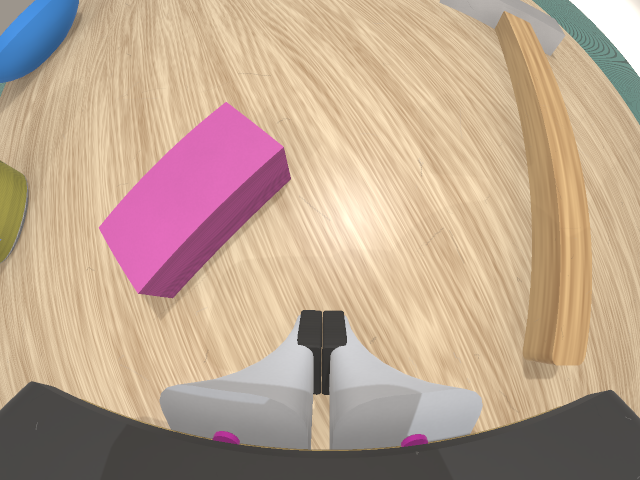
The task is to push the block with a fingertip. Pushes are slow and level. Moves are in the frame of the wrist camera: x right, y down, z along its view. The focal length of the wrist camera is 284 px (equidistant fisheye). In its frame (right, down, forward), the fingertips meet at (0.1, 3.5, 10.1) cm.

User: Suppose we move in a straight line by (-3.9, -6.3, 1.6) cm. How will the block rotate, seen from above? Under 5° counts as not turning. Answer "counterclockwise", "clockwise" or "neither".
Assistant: counterclockwise
